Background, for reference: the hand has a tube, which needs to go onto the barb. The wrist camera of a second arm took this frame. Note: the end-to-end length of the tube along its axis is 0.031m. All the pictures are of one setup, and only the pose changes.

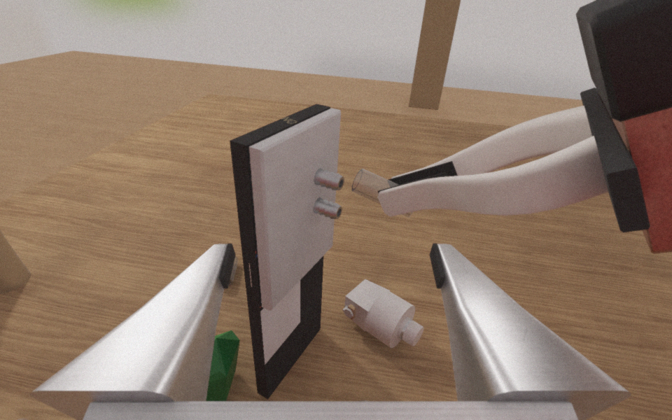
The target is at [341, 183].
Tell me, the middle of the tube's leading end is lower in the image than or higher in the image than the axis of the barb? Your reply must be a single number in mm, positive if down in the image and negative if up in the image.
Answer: -4.1
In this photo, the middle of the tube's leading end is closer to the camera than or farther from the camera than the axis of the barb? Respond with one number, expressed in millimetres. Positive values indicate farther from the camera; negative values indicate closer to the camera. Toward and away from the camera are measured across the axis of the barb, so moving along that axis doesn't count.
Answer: -1.6

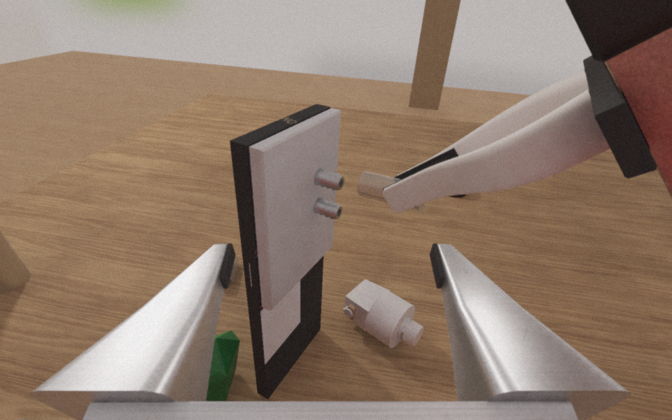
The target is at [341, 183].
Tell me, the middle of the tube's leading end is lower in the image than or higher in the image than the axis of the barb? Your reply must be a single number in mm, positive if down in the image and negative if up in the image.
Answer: -3.2
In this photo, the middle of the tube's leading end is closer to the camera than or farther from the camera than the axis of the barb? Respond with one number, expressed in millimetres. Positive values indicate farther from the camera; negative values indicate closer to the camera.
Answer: -1.6

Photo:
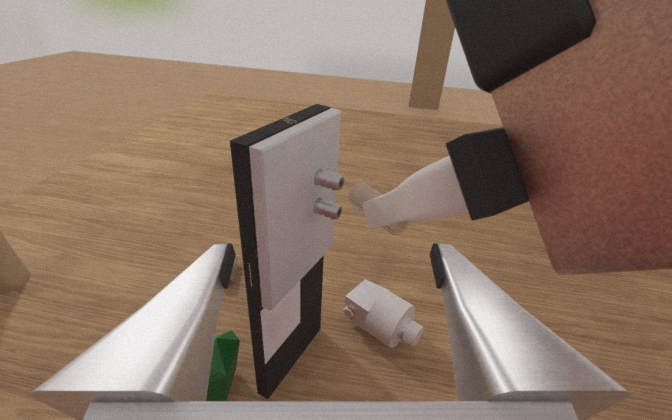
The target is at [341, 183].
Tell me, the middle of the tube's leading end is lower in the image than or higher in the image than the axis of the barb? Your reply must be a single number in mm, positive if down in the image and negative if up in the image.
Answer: 2.1
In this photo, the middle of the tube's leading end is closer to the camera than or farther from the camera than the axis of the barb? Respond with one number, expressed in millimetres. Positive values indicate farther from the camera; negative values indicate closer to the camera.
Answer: 1.2

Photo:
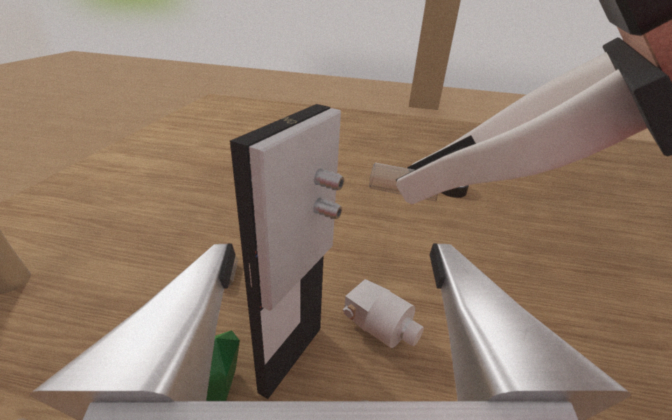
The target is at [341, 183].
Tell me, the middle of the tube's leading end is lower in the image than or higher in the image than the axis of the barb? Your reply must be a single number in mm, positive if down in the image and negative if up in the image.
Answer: -8.1
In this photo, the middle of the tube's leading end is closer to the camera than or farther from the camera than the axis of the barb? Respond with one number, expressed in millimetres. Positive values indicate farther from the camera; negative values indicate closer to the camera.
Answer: -6.8

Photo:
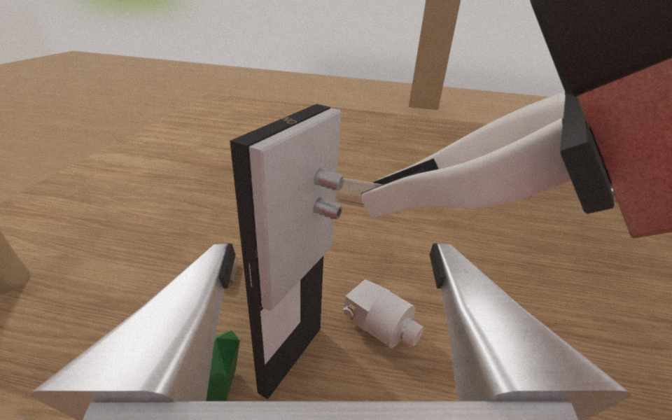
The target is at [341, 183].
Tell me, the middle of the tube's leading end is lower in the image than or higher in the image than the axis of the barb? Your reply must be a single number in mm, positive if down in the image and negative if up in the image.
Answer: 3.3
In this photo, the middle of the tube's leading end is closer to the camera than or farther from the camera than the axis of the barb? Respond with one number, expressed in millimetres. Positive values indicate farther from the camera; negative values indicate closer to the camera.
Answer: -4.0

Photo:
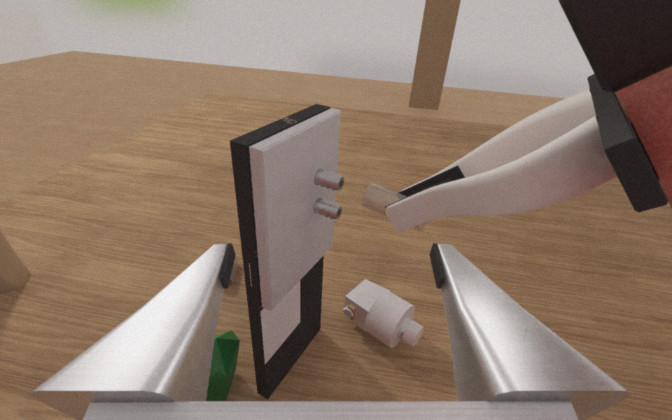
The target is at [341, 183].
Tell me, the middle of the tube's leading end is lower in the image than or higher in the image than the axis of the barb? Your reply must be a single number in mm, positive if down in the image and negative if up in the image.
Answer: 1.5
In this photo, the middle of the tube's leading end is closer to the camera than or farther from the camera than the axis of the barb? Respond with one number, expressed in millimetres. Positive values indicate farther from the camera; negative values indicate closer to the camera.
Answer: 0.8

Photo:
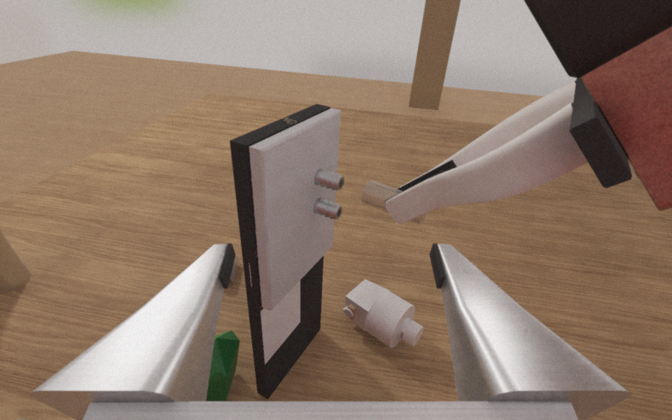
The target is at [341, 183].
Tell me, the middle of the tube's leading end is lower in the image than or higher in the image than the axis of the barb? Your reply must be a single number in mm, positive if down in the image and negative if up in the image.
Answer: 0.0
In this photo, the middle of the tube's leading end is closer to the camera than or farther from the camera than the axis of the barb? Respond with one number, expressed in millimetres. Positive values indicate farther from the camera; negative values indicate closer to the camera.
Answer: 4.1

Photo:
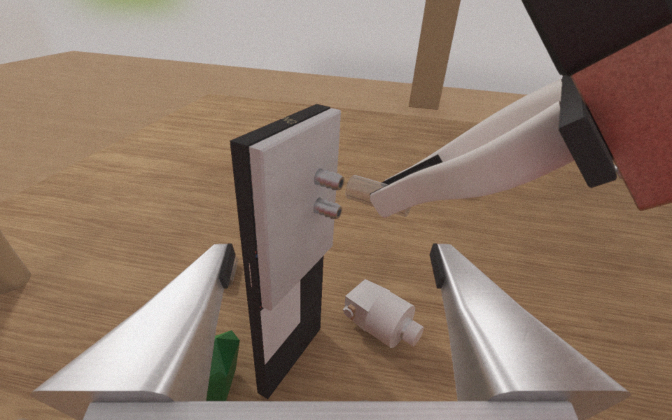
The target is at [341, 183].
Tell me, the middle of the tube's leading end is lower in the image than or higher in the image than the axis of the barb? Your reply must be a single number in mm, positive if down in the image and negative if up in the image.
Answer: 0.0
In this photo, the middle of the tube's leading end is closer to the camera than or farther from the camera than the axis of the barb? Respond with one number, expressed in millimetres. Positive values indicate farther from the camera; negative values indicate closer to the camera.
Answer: 0.0
